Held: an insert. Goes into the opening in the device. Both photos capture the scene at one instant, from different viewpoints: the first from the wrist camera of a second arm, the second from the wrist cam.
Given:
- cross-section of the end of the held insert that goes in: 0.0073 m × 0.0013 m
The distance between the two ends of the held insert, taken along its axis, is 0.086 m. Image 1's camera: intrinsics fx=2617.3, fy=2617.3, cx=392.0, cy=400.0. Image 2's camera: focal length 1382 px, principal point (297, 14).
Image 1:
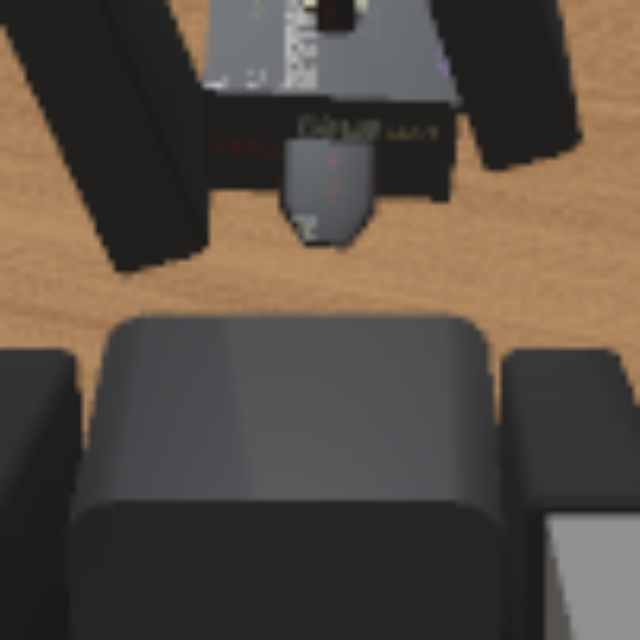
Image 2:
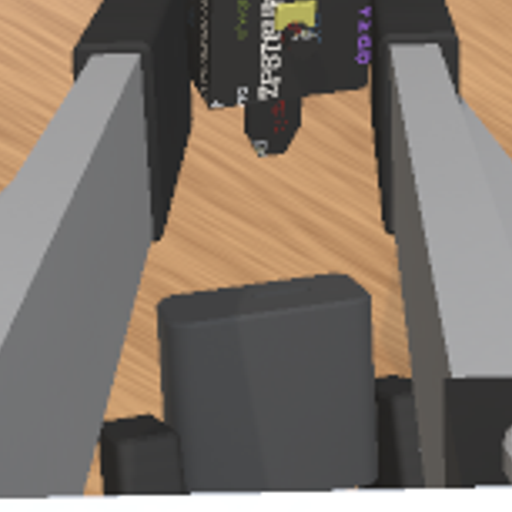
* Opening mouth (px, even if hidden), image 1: (337, 399)
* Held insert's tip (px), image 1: (326, 245)
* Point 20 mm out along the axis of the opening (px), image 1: (342, 267)
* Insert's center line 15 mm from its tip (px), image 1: (330, 108)
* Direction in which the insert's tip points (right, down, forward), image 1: [0.00, 0.75, -0.66]
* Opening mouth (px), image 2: (281, 292)
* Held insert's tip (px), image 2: (271, 154)
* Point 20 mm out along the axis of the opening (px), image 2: (274, 138)
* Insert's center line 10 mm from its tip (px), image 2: (274, 83)
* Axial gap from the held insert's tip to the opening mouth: 18.7 mm
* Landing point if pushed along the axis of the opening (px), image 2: (278, 299)
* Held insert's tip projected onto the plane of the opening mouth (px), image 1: (320, 366)
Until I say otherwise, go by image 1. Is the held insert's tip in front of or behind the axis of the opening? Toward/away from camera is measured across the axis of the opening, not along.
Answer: In front
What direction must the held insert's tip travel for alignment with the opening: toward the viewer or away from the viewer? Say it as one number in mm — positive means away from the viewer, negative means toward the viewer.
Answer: 2.5
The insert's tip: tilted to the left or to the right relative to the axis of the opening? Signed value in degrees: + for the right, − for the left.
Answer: 1
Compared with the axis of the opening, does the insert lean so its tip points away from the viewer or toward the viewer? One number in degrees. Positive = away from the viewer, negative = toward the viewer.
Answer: 19
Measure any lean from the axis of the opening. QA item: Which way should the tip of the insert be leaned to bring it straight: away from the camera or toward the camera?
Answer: The tip should be leaned 19° toward the camera.
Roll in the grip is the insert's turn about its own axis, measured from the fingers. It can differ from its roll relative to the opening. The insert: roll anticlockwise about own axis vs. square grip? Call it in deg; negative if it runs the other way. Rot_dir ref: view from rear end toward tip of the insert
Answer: 21
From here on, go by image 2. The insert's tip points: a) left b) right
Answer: a
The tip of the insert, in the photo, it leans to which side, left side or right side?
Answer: left
